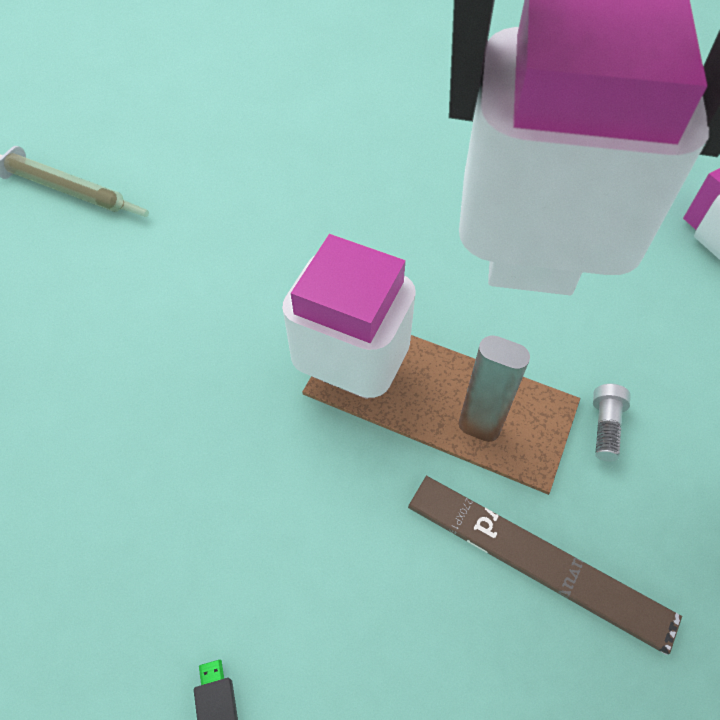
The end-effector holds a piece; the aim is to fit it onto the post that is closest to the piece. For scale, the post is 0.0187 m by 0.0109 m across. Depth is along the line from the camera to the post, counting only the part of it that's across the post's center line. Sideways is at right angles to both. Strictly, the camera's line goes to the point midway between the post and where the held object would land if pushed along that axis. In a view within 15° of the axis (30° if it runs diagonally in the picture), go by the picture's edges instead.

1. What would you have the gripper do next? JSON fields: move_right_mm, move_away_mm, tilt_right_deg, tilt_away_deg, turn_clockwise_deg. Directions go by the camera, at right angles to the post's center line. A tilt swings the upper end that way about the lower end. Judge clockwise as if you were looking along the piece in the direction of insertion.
{"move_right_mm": 0.4, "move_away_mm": 9.4, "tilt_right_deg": 0, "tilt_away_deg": 0, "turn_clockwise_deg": 16}

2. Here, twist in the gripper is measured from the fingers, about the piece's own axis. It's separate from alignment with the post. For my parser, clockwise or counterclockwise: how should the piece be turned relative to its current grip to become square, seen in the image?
clockwise

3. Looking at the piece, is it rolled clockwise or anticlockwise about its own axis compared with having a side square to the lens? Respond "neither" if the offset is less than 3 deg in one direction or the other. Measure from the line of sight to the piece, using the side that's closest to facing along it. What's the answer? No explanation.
anticlockwise

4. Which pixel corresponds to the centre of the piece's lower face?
(530, 269)

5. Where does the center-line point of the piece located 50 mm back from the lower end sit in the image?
(579, 122)

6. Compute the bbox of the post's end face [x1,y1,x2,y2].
[479, 335, 529, 368]

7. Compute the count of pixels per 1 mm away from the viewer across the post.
2.3

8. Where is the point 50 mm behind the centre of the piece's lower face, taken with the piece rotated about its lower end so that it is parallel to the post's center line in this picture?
(579, 122)

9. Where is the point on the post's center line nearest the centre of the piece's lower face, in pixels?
(539, 246)

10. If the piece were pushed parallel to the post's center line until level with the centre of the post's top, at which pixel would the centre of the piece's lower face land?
(496, 372)
